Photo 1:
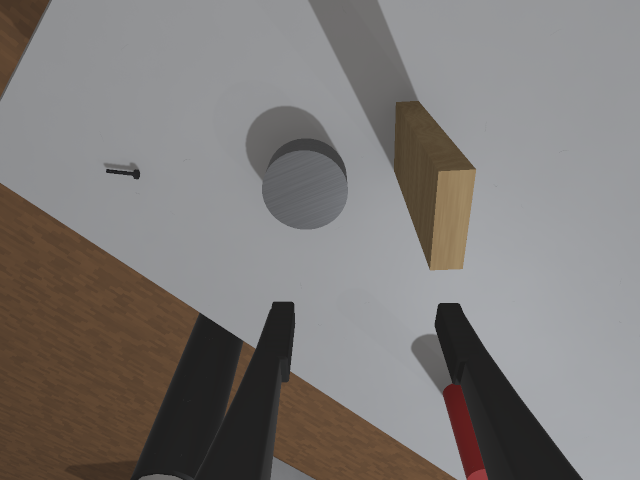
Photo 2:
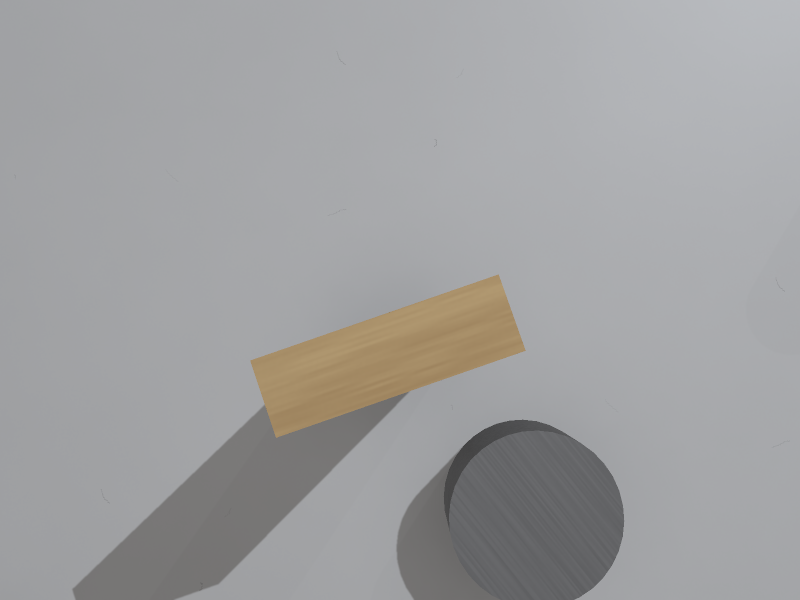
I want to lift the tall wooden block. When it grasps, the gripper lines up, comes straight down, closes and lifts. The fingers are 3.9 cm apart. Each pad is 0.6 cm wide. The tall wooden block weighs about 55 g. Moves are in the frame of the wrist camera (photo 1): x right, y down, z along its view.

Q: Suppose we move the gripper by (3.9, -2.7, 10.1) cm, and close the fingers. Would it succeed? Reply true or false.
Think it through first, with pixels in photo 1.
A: Open fingertips: (382, 227) and (457, 227)
Their height above the table: 9.5 cm
Way in: clear.
The fingers overlap it by 3.1 cm from their tips.
Width at the pads: 1.5 cm
Once gripped, the pads press on it head-on.
Weight: about 55 g
Center of mass: (423, 170), 1.9 cm horizontally from the middle of where it's gripped
The pads can hold that.
Answer: true

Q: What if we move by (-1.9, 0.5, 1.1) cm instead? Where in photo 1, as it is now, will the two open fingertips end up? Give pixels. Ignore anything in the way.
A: (235, 322) and (362, 323)
